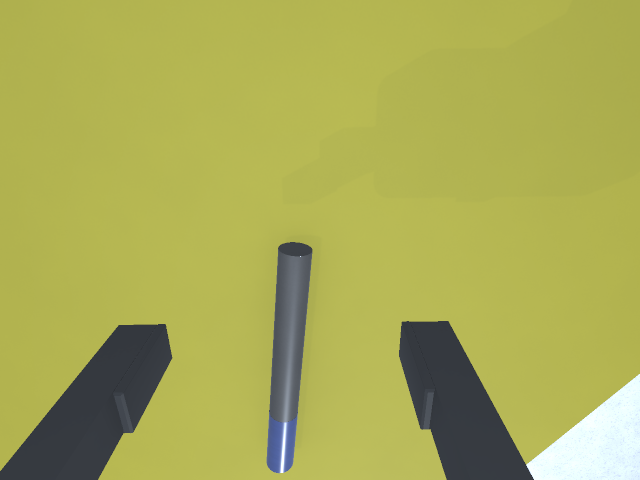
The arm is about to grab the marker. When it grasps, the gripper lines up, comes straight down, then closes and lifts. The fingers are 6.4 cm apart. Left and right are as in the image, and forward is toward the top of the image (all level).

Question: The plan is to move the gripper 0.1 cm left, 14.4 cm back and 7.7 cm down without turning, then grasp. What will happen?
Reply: It's held firmly, and lifts cleanly.

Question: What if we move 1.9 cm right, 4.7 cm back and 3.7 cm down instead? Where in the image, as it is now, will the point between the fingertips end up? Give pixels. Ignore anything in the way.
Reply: (342, 377)
